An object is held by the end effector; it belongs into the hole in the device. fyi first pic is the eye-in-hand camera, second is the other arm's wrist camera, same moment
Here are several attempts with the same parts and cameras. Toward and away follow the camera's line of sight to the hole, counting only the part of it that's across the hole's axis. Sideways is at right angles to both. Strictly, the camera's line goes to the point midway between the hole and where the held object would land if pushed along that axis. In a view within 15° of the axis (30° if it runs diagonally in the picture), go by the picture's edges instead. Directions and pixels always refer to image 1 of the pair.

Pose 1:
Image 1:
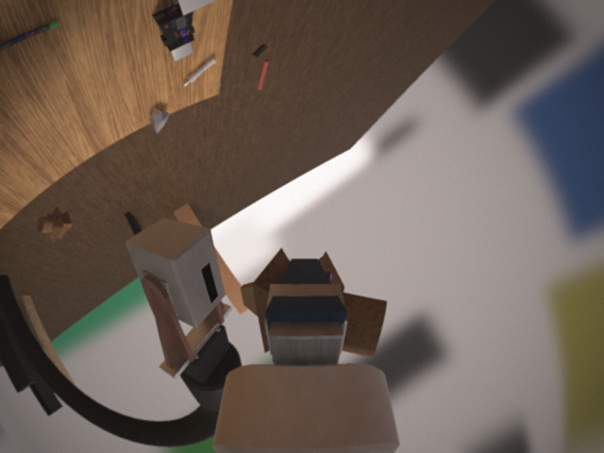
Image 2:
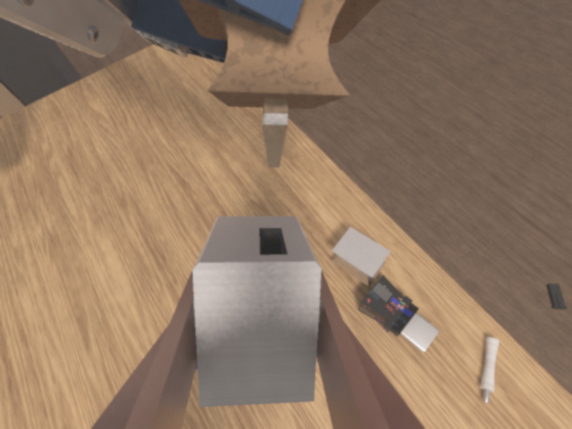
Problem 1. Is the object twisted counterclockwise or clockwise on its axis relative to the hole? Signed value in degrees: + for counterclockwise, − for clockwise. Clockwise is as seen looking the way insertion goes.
0
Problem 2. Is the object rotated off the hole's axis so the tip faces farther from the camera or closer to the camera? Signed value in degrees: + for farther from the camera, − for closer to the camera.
0
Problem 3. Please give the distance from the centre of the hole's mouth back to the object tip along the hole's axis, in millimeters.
25.9 mm

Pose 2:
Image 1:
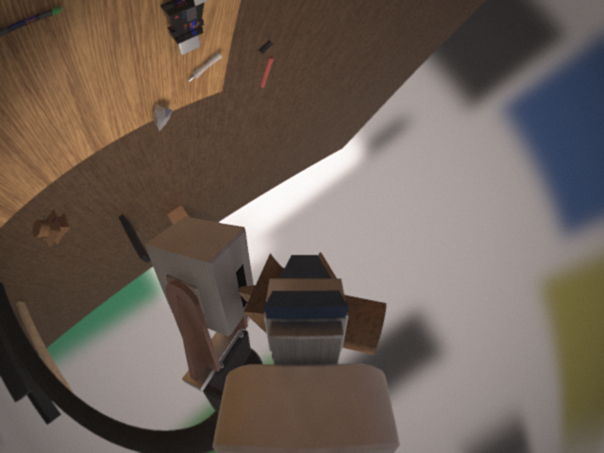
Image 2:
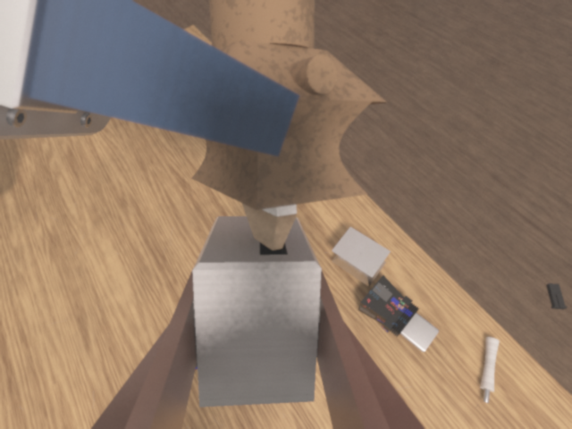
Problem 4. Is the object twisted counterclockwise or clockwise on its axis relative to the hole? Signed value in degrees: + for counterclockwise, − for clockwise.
+25
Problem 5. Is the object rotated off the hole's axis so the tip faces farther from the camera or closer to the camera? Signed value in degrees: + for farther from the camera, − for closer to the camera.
+1
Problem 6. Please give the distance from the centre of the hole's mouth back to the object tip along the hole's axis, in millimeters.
0.3 mm
